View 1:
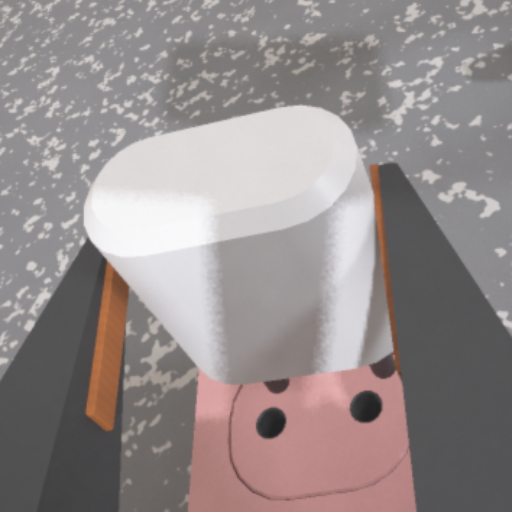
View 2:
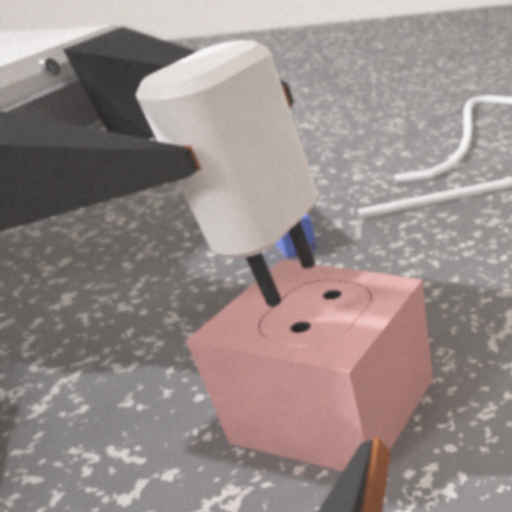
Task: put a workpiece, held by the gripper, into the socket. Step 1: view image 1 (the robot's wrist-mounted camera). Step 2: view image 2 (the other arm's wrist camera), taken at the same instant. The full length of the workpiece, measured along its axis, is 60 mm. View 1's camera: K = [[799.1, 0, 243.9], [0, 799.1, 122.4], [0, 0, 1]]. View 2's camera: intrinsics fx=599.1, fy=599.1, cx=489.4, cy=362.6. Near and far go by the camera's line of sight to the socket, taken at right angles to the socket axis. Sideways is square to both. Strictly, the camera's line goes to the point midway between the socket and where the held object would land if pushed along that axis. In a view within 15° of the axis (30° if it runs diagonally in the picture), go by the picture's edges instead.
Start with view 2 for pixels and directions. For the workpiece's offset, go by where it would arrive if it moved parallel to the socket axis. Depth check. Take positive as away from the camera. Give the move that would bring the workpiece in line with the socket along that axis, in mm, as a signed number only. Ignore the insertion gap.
+5
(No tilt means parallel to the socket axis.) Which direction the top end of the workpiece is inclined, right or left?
It is inclined to the left.
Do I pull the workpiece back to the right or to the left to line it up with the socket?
right
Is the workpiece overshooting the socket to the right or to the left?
left
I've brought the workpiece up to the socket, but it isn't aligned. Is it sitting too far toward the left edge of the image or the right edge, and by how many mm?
The left edge, 5 mm
